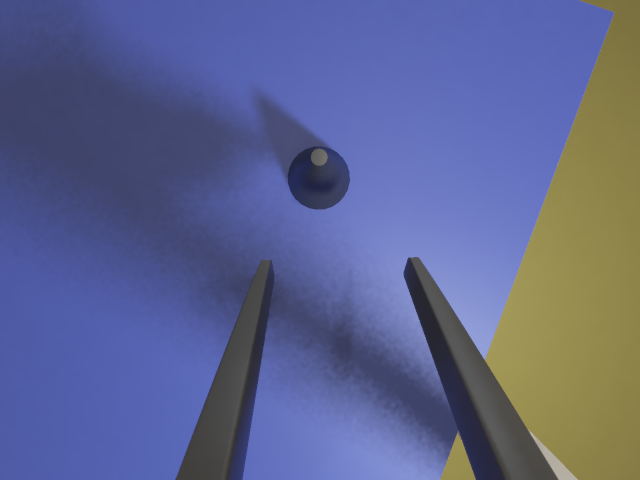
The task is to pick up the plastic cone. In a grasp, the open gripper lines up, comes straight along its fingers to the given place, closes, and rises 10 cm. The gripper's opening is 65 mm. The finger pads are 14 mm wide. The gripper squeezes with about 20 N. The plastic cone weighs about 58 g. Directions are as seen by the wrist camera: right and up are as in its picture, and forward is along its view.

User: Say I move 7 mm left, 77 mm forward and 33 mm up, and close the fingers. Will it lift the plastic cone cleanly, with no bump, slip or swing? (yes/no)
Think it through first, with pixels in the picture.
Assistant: Open fingertips: (282, 216) and (362, 214)
Their height above the table: 14 mm
Way in: clear.
Between the pads: nothing. They close 6 mm short of it.
Answer: no

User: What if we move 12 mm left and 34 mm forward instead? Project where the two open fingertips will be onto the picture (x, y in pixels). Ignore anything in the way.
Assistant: (264, 261) and (367, 259)

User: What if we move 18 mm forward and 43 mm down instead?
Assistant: (279, 340) and (394, 338)

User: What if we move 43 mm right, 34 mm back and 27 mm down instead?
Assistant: (375, 355) and (559, 351)

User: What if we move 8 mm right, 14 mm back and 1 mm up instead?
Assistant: (286, 269) and (435, 266)

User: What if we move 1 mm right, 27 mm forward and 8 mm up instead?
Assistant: (284, 248) and (392, 246)

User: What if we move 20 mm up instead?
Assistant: (273, 227) and (405, 225)

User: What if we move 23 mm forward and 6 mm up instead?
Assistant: (280, 252) and (392, 250)
